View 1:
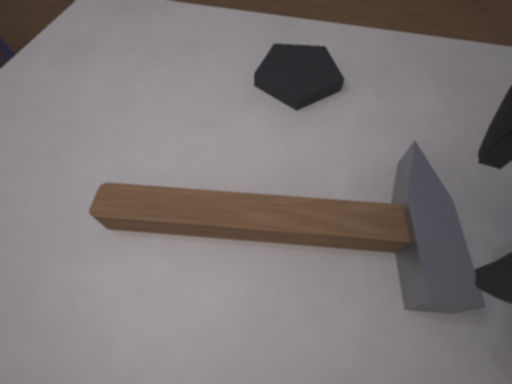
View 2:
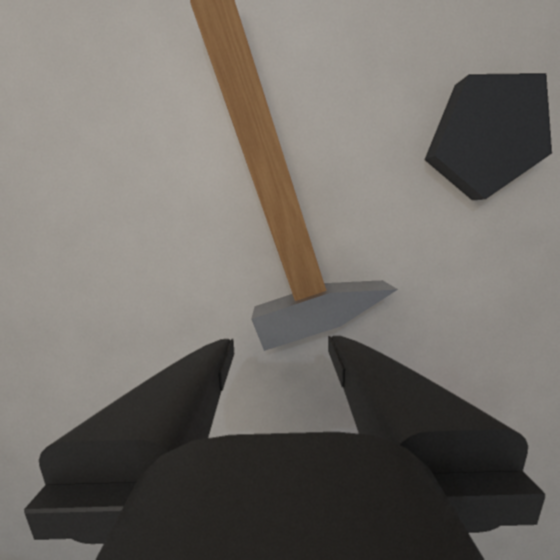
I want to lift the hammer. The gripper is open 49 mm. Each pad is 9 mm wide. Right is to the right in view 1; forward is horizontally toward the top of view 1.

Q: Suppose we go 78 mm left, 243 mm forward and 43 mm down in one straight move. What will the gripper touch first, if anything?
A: Nothing
